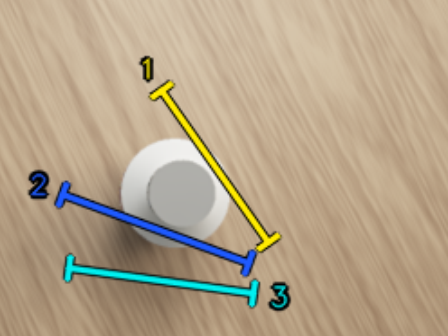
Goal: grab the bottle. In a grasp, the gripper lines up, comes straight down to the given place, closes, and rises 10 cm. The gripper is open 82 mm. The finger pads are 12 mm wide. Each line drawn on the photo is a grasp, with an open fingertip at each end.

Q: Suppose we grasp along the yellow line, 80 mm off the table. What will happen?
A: It slips out as the fingers close.
